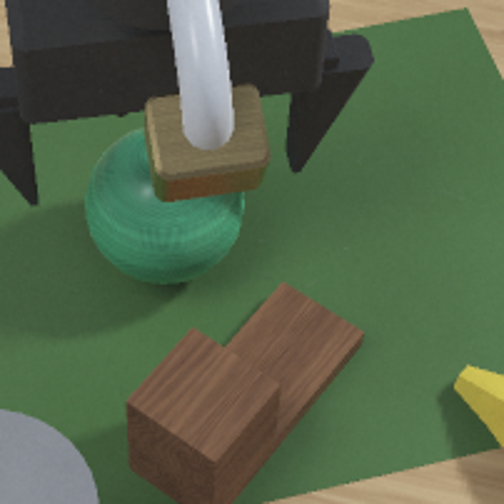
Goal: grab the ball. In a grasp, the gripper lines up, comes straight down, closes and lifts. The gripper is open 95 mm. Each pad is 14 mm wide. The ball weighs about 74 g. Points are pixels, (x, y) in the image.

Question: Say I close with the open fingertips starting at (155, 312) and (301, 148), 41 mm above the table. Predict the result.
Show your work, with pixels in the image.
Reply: Way in: clear.
The fingers overlap it by 8 mm from their tips.
They only catch its edge, so the first finger pushes it aside.
Answer: A finger catches its edge, and pushes it aside.
